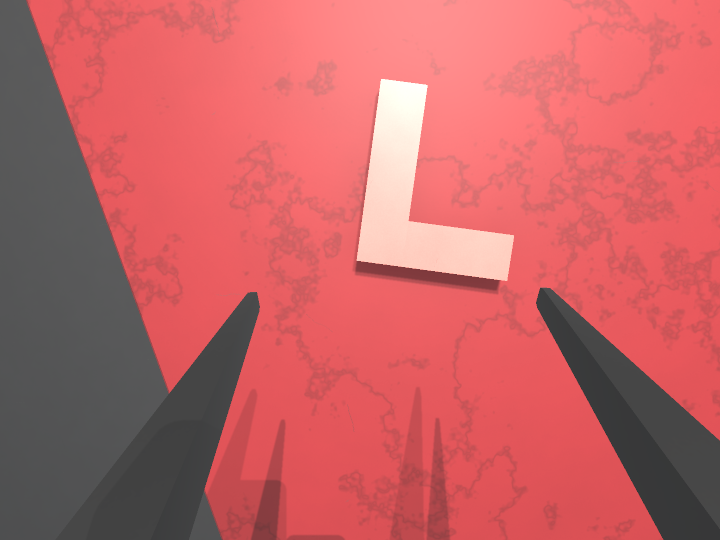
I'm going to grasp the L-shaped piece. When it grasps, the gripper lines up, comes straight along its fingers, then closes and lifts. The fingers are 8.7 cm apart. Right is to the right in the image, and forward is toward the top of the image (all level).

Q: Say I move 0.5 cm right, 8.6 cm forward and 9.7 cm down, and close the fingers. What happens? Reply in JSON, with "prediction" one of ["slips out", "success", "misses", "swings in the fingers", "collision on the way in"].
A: {"prediction": "misses"}

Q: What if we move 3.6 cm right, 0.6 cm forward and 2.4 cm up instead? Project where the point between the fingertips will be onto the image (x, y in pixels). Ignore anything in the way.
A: (549, 286)

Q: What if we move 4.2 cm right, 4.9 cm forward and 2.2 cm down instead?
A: (509, 155)

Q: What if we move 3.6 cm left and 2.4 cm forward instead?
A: (282, 220)

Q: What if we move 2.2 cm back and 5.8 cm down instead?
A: (386, 328)

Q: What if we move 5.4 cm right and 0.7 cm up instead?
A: (585, 300)

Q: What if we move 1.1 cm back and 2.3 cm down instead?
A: (392, 320)

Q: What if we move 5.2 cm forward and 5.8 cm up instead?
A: (430, 15)

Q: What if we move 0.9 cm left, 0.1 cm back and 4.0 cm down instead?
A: (367, 288)
